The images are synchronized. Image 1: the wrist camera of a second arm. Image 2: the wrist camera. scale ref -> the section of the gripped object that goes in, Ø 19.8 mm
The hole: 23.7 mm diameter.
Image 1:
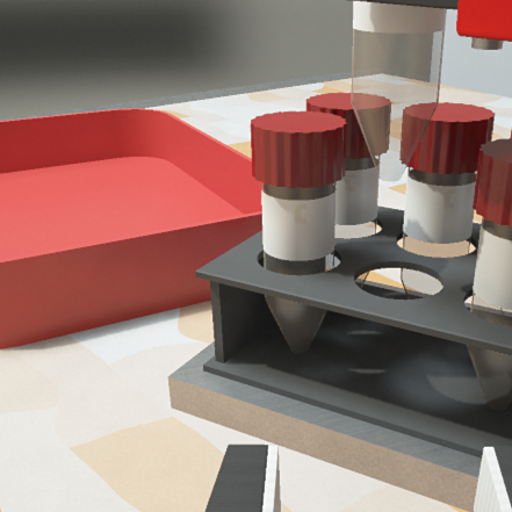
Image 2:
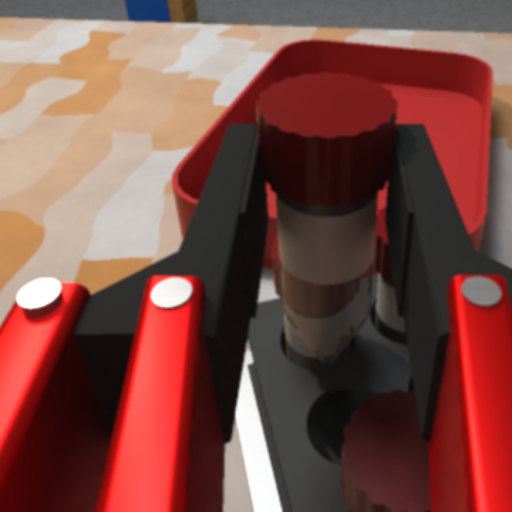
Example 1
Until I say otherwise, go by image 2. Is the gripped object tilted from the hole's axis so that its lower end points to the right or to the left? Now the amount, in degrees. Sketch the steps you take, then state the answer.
Lower end at (327, 354)
50 mm back along its center line: (327, 186)
If it were straight, that would be at (327, 186)
The difference has a component of 0.0 px to the left
At about 5.18 px/mm, that's 0.0 / 5.18 = 0.0 mm
Its top leans asin(0.0 / 50) = 0° that way
Answer: 0°
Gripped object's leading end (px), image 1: (389, 178)
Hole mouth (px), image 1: (398, 279)
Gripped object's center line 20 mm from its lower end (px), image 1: (395, 92)
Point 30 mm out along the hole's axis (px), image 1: (406, 168)
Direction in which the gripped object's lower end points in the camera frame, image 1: [-0.01, 0.88, 0.47]
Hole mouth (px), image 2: (350, 423)
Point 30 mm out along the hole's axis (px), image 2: (352, 350)
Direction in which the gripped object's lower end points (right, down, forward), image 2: [-0.01, 0.83, 0.56]
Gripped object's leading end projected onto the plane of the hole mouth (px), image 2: (327, 423)
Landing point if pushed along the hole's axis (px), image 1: (383, 286)
